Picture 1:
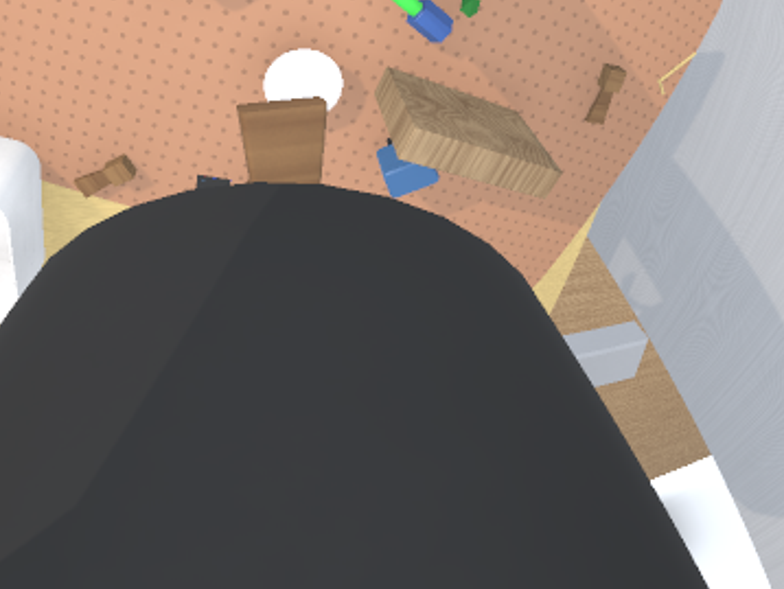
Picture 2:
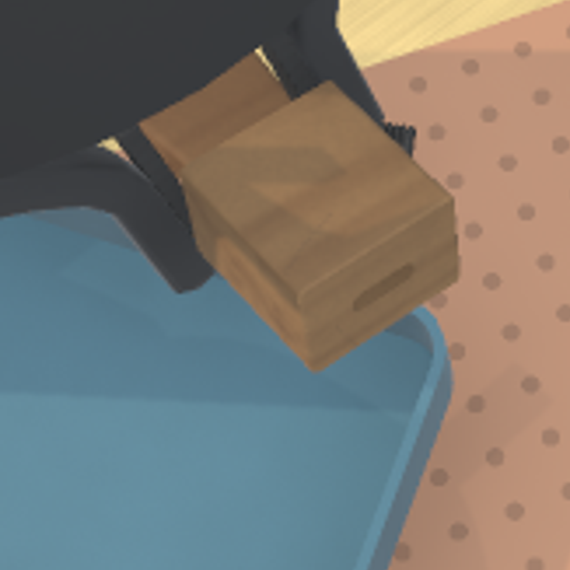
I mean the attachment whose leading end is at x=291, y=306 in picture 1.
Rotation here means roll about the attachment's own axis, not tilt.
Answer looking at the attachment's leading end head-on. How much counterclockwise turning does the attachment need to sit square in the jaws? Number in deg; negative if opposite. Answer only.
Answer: 14.4
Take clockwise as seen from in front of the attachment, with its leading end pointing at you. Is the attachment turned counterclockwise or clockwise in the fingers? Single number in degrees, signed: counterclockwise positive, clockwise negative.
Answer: -14.4
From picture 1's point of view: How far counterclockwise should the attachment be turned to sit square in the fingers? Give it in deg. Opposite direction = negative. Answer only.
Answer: -14.4
